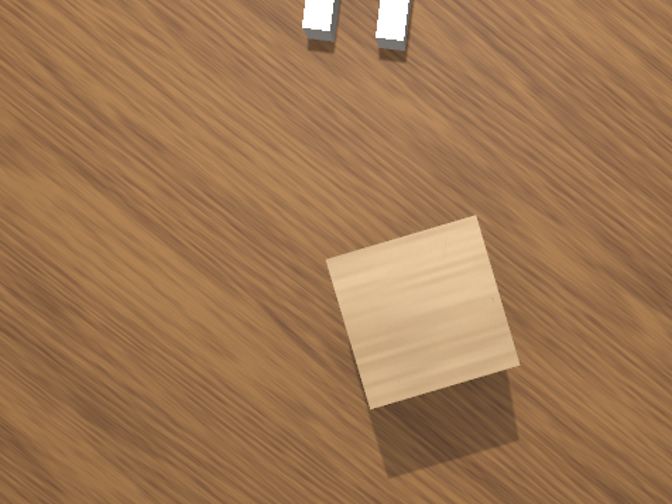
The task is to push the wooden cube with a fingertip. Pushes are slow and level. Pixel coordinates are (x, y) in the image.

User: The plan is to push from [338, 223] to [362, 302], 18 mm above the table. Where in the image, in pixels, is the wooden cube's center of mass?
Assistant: [424, 309]

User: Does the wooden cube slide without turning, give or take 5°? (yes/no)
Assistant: no
